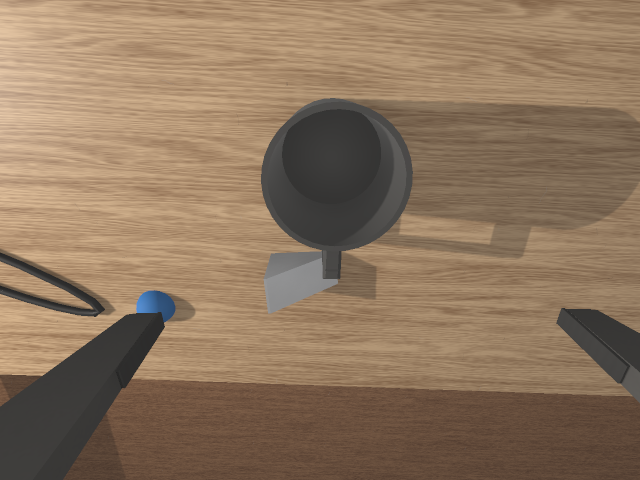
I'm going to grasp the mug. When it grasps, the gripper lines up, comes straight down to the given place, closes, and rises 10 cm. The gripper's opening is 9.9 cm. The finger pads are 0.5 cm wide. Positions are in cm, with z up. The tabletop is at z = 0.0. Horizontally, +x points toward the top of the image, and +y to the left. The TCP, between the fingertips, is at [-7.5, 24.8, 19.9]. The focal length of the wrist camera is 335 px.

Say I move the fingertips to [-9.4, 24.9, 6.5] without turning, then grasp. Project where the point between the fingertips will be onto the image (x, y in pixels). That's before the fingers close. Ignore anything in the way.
[332, 211]

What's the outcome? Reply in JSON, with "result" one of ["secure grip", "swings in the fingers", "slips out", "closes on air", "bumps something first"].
{"result": "secure grip"}
